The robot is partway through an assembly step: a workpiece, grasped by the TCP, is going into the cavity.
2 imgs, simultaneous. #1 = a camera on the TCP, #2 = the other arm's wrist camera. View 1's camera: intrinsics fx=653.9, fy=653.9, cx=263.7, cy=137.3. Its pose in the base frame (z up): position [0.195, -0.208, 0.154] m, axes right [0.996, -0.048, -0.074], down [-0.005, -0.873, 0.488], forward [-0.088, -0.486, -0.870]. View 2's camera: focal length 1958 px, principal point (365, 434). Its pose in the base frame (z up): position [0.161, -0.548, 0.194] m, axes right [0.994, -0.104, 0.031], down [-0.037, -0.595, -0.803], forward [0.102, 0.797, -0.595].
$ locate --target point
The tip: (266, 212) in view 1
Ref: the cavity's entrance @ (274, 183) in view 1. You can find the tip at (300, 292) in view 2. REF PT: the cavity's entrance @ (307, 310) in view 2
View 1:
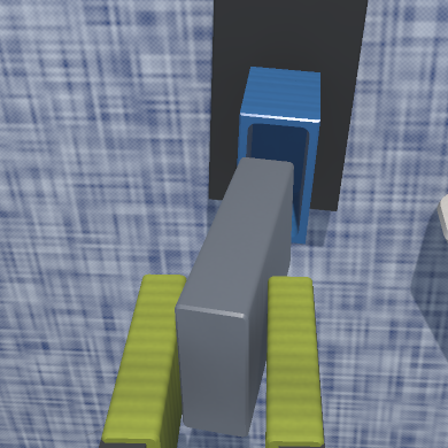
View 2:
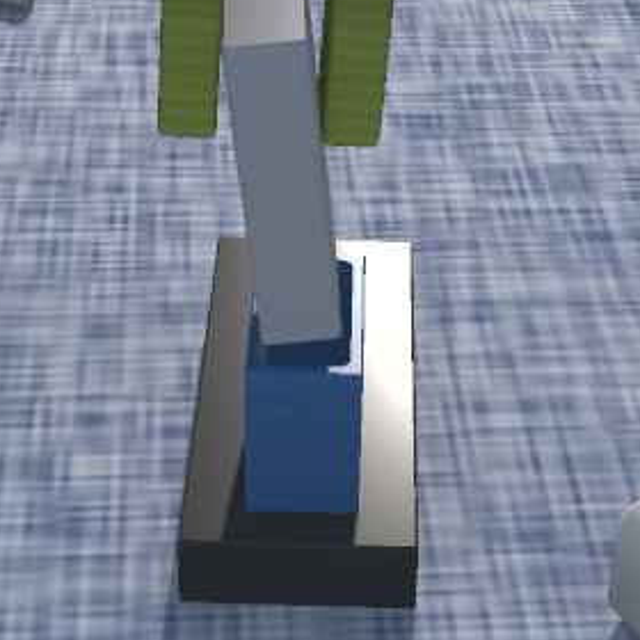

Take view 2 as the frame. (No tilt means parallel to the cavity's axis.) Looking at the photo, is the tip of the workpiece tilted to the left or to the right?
To the right.

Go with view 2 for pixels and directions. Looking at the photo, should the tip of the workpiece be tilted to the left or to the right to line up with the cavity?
To the left.

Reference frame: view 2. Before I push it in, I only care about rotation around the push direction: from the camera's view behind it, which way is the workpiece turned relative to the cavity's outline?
Counterclockwise
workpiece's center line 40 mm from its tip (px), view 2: (270, 51)
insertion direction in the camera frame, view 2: [-0.03, 0.80, 0.60]

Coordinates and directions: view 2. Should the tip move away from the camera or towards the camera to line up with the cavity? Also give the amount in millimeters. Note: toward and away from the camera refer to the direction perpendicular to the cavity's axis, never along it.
away, 4.2 mm

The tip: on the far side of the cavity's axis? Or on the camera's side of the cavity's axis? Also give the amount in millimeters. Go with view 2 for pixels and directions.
camera's side, 4.2 mm
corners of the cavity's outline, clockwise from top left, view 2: (268, 257), (353, 260), (350, 367), (258, 364)
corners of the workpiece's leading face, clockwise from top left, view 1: (242, 157), (292, 162), (288, 263), (243, 257)
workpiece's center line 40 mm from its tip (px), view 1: (223, 342)
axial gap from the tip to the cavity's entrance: 6.1 mm
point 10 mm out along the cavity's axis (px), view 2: (308, 255)

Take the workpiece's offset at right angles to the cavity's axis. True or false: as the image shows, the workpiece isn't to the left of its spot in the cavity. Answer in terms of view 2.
False
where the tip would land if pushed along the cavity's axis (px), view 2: (299, 325)
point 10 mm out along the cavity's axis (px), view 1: (271, 208)
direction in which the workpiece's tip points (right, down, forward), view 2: [0.09, 0.80, 0.59]
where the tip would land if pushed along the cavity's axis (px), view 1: (268, 197)
